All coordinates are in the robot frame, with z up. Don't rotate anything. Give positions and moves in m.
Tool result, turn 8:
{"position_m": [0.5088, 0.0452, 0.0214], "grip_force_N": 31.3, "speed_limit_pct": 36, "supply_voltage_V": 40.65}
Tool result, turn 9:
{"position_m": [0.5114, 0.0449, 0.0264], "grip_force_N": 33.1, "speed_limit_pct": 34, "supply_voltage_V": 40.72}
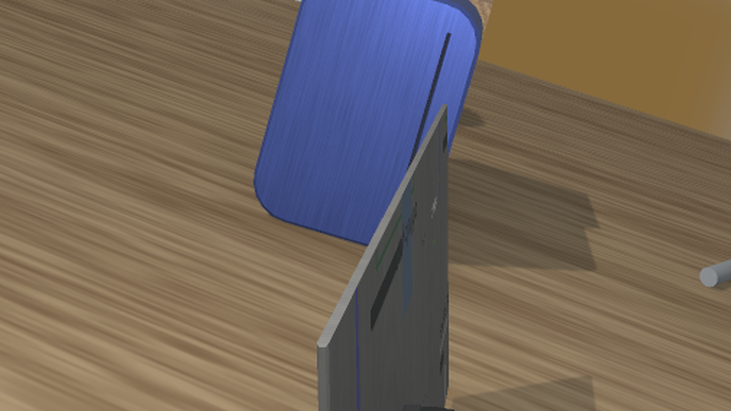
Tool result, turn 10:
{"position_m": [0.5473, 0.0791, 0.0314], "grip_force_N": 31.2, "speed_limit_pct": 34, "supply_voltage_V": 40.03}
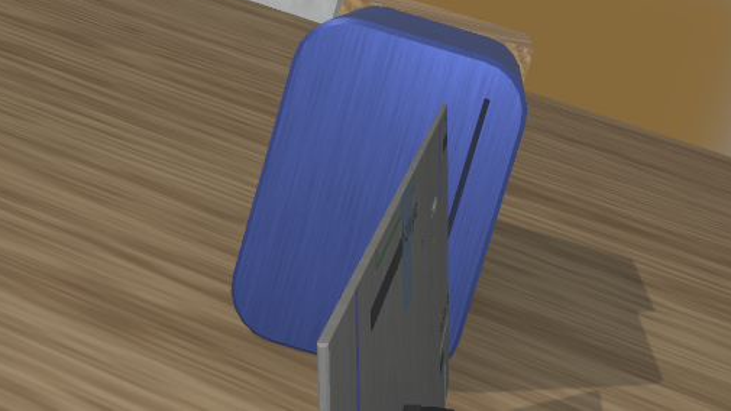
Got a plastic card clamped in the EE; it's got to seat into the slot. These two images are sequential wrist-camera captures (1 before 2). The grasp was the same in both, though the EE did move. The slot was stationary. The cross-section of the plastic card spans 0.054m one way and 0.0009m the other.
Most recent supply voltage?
40.03 V
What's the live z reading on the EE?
0.0314 m
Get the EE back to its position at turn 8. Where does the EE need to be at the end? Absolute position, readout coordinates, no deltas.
[0.5088, 0.0452, 0.0214]
